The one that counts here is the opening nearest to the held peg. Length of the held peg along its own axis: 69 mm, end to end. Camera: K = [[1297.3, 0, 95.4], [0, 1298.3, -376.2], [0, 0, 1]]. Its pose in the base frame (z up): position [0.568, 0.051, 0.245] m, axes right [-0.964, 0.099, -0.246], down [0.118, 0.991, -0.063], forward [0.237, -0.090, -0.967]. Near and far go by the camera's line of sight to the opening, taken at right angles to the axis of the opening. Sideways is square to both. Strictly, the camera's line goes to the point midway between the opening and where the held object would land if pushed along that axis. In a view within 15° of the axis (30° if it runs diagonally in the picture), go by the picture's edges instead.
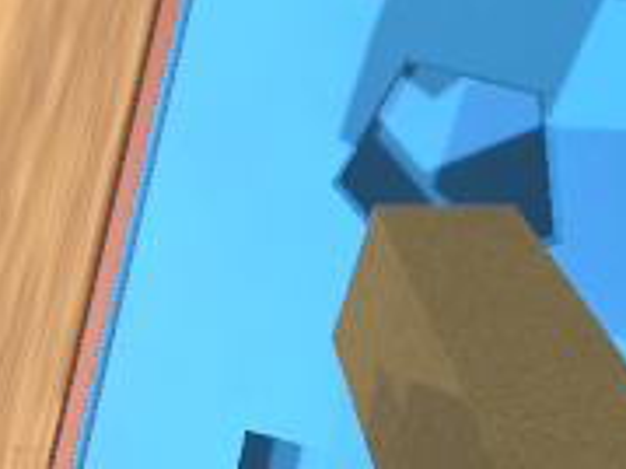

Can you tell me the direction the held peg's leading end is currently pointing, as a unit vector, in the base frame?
[0.24, -0.09, -0.97]

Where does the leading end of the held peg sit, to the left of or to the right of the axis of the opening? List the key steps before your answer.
Leading end at (441, 296), opening at (455, 174)
Gap along the axis ≈ 25.4 mm
Pushed straight in, it lands at (401, 207)
Its miss has a component of 63.6 px to the left
Scale that way ≈ 6.92 px/mm
Offset = 63.6 / 6.92 = 9.2 mm
=> Left

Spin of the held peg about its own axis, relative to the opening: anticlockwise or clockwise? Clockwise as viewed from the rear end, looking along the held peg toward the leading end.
Anticlockwise

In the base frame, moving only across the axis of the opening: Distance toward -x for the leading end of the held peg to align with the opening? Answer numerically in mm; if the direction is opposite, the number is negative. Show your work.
Move to the right ≈ 9.2 mm, along [-0.92, -0.37, -0.16]
Move further from the camera ≈ -0.7 mm, along [-0.35, 0.93, -0.14]
x: 9.2 × -0.92 + -0.7 × -0.35 = -8.2 mm
=> 8.2

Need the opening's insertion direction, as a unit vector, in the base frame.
[0.20, -0.07, -0.98]

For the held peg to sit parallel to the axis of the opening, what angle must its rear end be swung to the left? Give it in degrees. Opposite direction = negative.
1
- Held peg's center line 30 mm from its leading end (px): (520, 448)
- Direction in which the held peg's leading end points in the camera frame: [0.00, 0.00, 1.00]
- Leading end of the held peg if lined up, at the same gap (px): (504, 257)
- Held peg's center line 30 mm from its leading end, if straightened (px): (509, 444)
